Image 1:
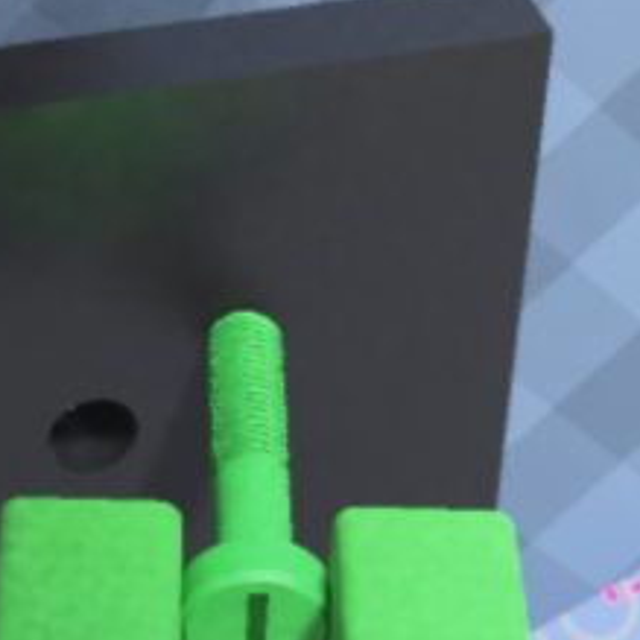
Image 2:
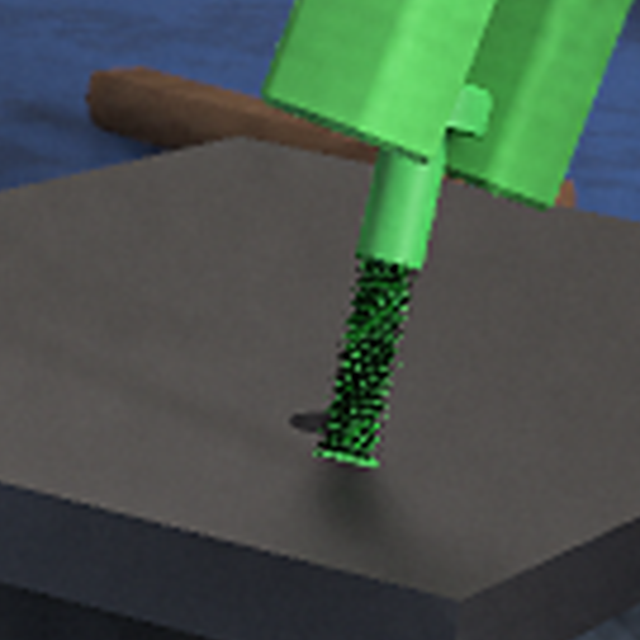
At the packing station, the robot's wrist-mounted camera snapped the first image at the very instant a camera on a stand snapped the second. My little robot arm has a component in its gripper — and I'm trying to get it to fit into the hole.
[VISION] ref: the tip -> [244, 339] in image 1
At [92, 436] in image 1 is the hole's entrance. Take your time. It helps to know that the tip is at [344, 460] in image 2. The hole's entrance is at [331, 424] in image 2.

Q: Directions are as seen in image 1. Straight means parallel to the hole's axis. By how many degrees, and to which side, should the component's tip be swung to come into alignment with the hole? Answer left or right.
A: 15 degrees, left
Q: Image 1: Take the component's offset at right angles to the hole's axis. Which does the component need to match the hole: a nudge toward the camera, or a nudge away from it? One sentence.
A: It needs a nudge away from the camera.
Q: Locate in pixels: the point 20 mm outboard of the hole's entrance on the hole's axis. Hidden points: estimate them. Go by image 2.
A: [364, 97]
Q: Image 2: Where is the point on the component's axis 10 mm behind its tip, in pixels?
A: [381, 291]
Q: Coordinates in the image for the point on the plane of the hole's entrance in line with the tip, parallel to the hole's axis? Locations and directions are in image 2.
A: [343, 471]
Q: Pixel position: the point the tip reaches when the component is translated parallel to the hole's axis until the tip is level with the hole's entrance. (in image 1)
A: [240, 331]
